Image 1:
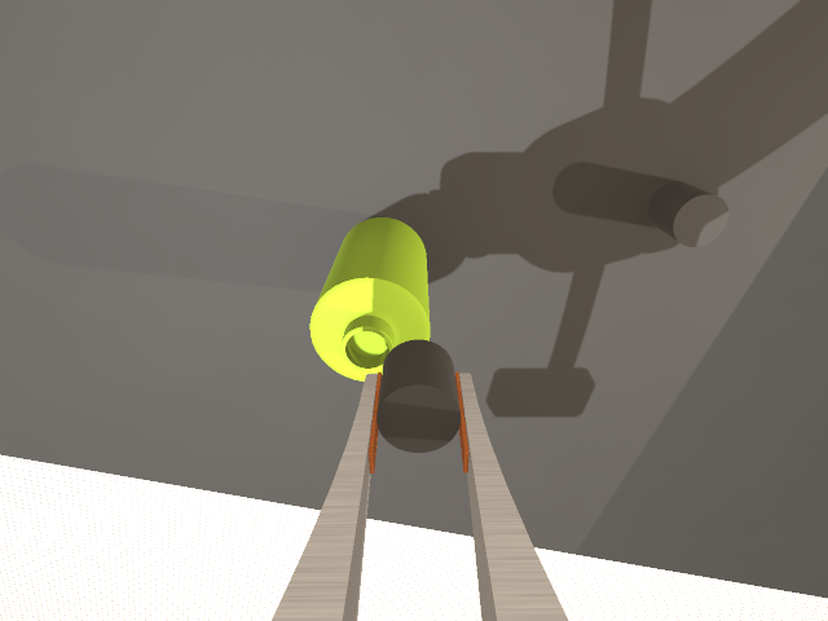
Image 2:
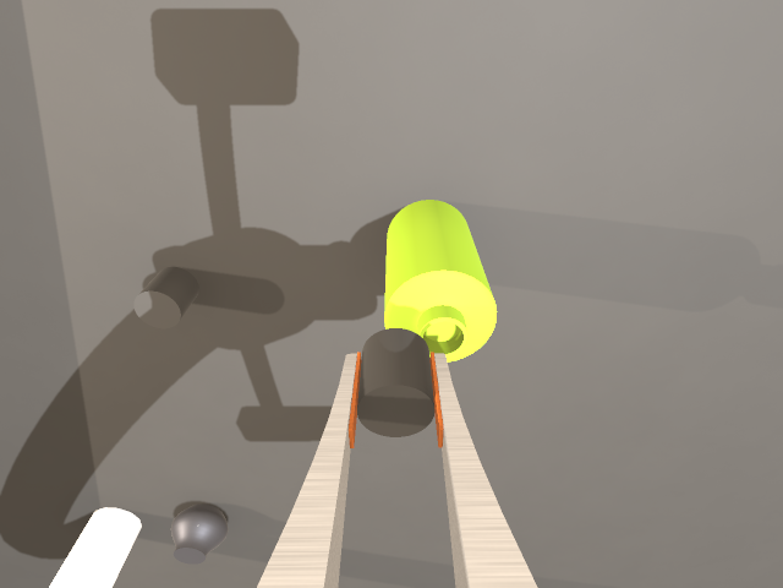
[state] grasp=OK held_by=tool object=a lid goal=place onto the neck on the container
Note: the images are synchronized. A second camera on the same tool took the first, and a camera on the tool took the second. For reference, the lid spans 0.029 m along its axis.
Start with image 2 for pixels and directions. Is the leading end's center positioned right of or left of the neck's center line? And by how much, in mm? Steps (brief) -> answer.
Leading end at (395, 353), neck at (443, 338)
Gap along the axis ≈ 11.5 mm
Pushed straight on, it lands at (395, 335)
Its miss has a component of 47.3 px left
Scale that way ≈ 2.47 px/mm
Offset = 47.3 / 2.47 = 19.1 mm
=> 19.1 mm left
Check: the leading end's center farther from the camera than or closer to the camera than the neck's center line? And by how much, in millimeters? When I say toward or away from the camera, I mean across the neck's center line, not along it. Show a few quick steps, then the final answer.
Image 2: leading end at (395, 353), neck at (443, 338)
Image 1: leading end at (418, 370), neck at (367, 350)
Let g be the gap along the axis, d the offset away from image 2's camera, and s the offset to the right in image 2
s ≈ -19.2 mm
In image 2 it looks 3.1 mm out along the axis: 0.61 g + 0.79 d + 0.07 s = 3.1
In image 1 it looks 4.1 mm out along the axis: 0.54 g - 0.81 d + 0.24 s = 4.1
Solving: g = 11.4 mm, d = -3.2 mm
=> 3.2 mm closer
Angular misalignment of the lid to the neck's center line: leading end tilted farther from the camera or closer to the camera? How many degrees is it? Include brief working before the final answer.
Leading end at (395, 353)
20 mm back along its center line: (395, 392)
If it were straight, that would be at (395, 390)
The difference has a component of 2.1 px farther from the camera
At about 2.13 px/mm, that's 2.1 / 2.13 = 1.0 mm
Its tail end leans asin(1.0 / 20) = 3° that way, so its leading end points closer to the camera
=> 3 degrees closer
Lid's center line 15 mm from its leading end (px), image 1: (418, 394)
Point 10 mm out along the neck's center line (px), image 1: (364, 365)
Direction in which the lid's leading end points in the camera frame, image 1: [-0.01, -0.43, 0.90]
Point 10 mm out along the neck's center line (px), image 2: (445, 354)
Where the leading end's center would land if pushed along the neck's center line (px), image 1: (418, 353)
